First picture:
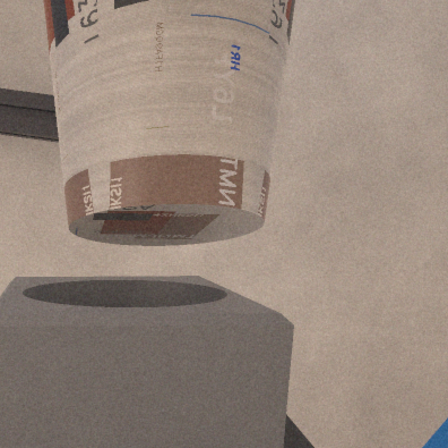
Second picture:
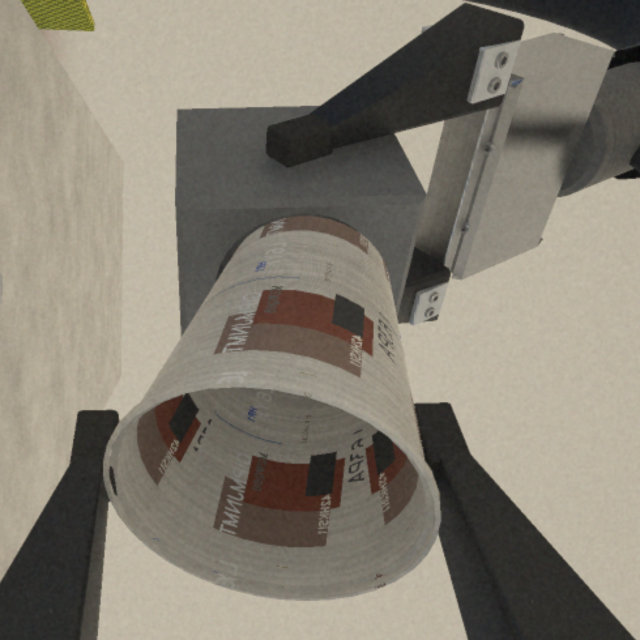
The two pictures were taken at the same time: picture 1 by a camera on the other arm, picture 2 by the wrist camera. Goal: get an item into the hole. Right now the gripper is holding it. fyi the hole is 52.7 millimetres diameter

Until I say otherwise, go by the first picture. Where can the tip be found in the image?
[163, 228]

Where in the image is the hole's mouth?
[122, 291]

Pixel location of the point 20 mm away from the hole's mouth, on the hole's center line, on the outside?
[124, 212]

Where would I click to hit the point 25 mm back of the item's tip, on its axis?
[164, 130]

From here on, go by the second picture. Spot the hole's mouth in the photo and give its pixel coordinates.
[295, 286]

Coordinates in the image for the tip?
[305, 290]

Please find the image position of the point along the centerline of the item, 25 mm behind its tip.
[295, 341]

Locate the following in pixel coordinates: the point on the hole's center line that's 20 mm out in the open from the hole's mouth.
[303, 324]

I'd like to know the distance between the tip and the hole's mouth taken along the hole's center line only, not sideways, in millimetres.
16

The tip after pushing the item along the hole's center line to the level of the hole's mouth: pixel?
[299, 260]

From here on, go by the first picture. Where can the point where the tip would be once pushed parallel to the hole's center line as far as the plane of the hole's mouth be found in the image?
[161, 291]

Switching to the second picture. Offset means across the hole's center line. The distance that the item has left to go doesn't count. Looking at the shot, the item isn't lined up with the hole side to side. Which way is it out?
Right

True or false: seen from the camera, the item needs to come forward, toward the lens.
False

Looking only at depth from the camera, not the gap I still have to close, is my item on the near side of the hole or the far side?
It's on the near side.

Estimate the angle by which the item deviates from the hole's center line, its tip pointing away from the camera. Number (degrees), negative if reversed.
5

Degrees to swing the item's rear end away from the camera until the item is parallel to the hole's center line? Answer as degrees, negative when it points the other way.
5

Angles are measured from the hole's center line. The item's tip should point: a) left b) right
a

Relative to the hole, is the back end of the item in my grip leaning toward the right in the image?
No

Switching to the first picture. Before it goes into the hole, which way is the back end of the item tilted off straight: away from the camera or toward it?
The back end is tilted 14° away from the camera.

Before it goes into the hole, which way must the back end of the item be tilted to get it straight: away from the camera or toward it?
The back end must be tilted 14° toward the camera.

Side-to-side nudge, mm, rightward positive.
-10 mm

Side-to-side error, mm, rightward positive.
10 mm
